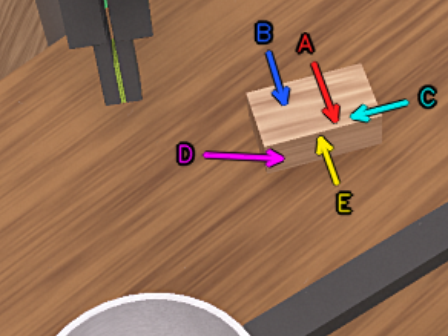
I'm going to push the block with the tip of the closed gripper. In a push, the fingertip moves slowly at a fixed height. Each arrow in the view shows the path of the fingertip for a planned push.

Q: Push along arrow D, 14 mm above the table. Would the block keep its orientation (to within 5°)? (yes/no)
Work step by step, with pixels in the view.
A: The push goes from (205, 154) to (281, 158).
In the view, it goes mostly right.
The center of mass is at (314, 118).
The push's line passes below the center of mass.
Pushing right, below the center of mass, turns it counterclockwise.
Answer: no
